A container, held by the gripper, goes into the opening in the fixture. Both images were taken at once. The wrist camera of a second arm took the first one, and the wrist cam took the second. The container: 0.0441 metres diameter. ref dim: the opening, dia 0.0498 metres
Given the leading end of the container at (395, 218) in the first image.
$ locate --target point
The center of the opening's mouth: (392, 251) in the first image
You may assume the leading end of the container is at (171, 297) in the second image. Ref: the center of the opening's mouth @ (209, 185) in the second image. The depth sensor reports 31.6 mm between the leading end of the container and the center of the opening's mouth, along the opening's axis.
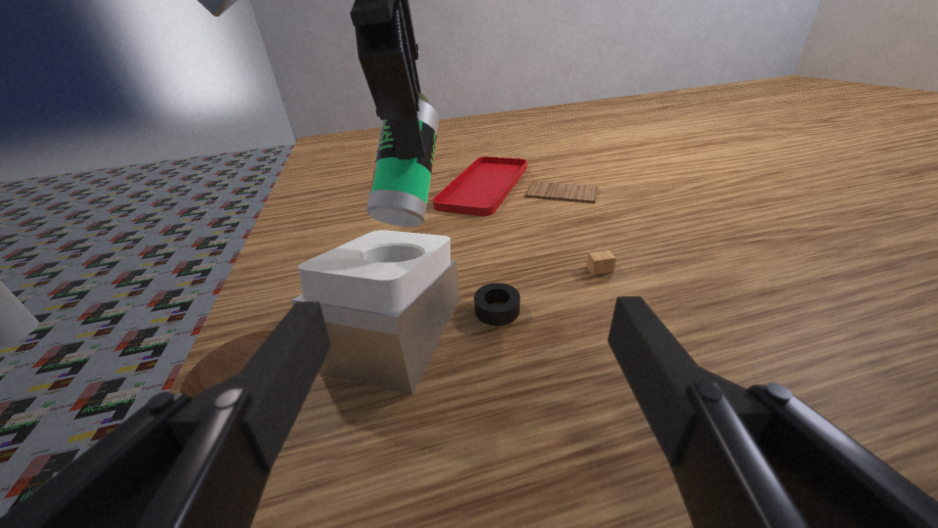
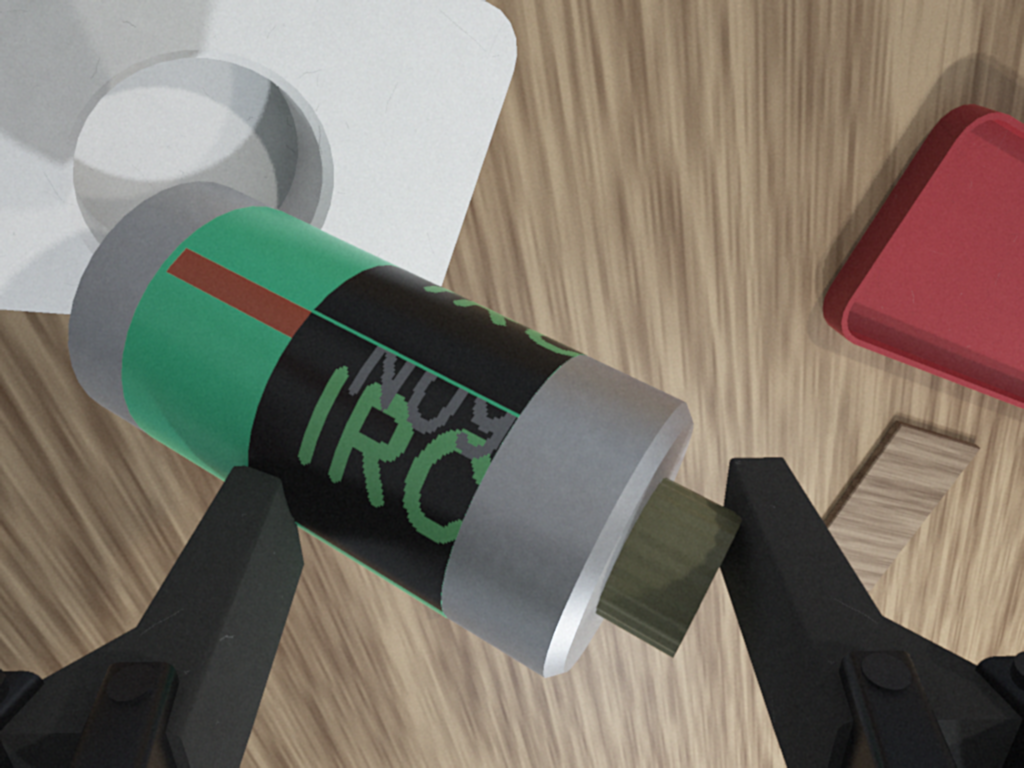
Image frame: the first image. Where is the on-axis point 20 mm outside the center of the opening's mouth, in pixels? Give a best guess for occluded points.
(391, 228)
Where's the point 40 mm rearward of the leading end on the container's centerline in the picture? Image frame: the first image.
(403, 170)
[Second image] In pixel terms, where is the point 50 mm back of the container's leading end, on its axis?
(401, 421)
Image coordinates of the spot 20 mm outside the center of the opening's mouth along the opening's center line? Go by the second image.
(233, 224)
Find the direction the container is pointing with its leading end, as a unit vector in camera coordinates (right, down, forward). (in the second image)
[-0.85, -0.43, 0.30]
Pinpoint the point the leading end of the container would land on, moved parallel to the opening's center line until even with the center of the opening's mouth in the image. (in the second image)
(139, 225)
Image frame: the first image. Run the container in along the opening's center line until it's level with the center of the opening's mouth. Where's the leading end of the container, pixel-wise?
(397, 257)
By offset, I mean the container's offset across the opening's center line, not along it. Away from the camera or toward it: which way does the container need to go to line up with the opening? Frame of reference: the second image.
toward
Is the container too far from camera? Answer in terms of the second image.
Yes
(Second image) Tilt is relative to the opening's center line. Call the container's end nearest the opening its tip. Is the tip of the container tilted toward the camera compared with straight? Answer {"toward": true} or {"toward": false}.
{"toward": true}
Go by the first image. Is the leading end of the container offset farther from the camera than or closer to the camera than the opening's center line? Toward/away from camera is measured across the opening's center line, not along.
Closer
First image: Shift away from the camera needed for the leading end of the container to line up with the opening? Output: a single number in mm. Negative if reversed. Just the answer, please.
16
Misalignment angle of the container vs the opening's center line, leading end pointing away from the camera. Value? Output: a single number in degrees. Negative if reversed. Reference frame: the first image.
-30
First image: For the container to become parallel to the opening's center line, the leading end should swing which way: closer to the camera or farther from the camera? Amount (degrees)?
Farther, 30°
